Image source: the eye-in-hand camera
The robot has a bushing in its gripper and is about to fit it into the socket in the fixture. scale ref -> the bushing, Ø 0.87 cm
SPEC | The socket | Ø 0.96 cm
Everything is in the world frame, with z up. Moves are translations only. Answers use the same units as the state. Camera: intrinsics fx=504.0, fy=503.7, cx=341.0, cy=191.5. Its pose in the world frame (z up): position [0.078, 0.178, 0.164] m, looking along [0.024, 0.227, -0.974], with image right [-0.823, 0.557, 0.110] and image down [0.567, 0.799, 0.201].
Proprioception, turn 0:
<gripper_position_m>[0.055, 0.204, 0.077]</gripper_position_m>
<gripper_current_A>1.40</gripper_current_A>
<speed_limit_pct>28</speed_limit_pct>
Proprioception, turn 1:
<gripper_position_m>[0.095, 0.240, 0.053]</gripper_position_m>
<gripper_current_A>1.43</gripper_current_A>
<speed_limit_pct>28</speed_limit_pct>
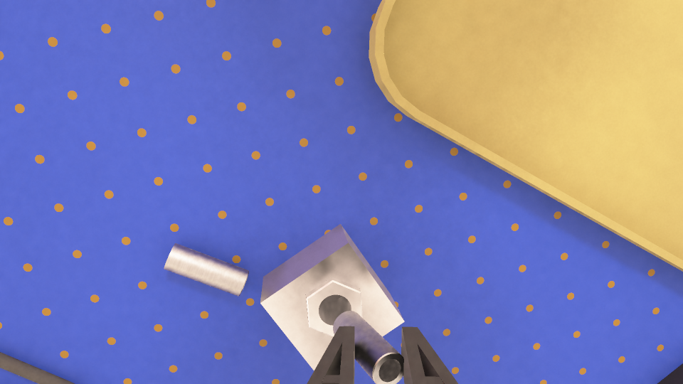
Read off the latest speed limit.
28%
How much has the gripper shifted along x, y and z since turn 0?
[0.040, 0.036, -0.024]
